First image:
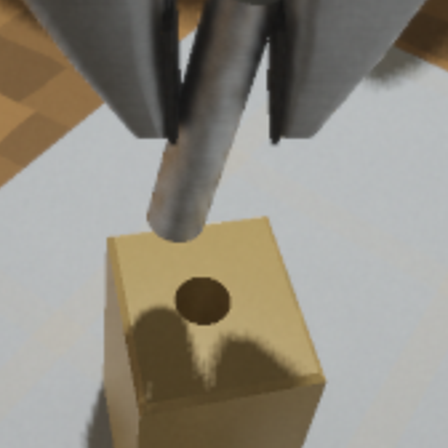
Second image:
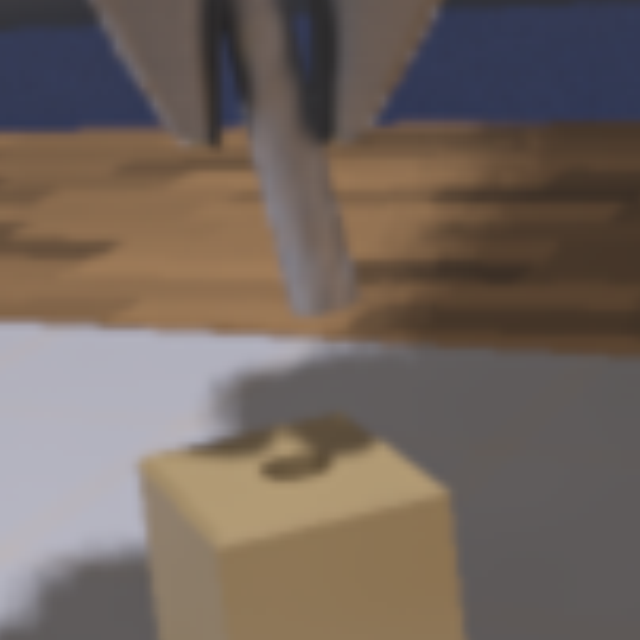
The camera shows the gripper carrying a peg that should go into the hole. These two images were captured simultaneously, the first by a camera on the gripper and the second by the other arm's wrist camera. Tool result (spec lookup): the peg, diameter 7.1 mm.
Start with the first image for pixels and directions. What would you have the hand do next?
Tilt the peg's top 7 degrees left, pivoting on its tip. Move the peg 4.8 mm right. Then push it straight in.
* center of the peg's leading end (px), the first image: [175, 219]
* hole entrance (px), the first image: [202, 300]
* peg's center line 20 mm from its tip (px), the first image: [211, 101]
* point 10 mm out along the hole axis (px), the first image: [210, 255]
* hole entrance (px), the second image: [296, 467]
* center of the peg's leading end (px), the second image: [325, 303]
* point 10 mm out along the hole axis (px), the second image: [285, 373]
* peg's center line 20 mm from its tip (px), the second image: [279, 114]
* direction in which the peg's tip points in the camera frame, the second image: [0.24, 0.95, 0.20]
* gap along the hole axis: 16.7 mm
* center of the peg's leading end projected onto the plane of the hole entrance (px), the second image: [342, 460]
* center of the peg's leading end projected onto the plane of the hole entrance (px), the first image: [167, 298]

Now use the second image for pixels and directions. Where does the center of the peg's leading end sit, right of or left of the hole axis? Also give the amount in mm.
4.8 mm right

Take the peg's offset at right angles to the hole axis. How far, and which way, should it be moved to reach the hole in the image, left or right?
4.8 mm left

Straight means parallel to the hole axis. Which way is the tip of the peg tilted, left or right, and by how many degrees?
Right, 7 degrees

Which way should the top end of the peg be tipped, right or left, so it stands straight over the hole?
It should be tipped right.

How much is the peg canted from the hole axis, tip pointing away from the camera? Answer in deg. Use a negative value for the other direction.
1
